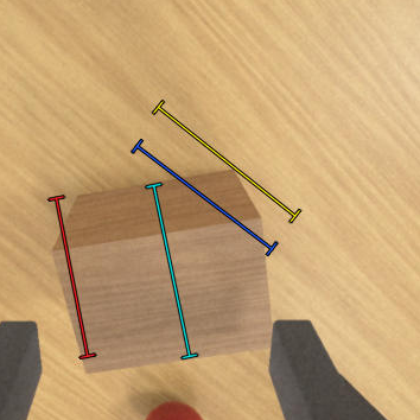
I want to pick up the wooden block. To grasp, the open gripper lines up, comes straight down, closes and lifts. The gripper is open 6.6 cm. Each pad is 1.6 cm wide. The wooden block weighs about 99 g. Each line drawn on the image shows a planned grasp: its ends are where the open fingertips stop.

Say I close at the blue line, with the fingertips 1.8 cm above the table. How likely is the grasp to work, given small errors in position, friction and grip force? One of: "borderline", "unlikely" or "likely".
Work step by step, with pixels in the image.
Open fingertips: (137, 146) and (271, 248)
Way in: clear.
The fingers overlap it by 3.5 cm from their tips.
They only catch its edge, so the first finger pushes it aside.
Answer: unlikely
